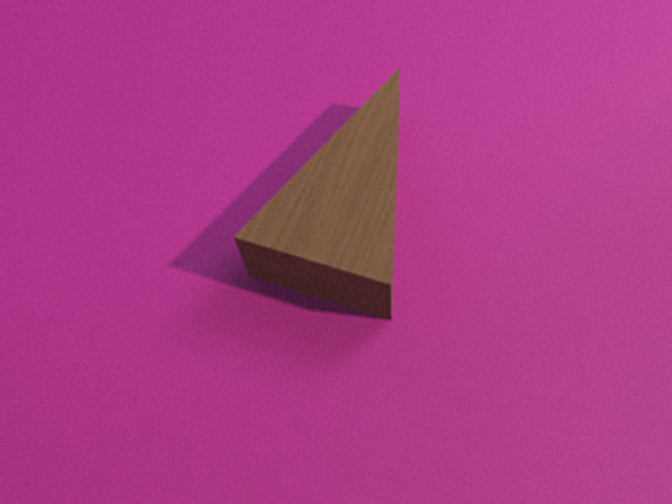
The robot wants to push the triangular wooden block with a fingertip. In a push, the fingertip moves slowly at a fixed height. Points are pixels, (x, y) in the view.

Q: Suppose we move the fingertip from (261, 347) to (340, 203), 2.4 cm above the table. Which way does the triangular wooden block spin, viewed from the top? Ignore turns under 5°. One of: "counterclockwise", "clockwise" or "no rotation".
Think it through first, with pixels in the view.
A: In the view, it goes mostly up.
The center of mass is at (346, 209). Projected to the push's height, it's at (344, 194).
The push's line passes through the center of mass.
Pushing up, through the center of mass, slides it with almost no turn.
Answer: no rotation
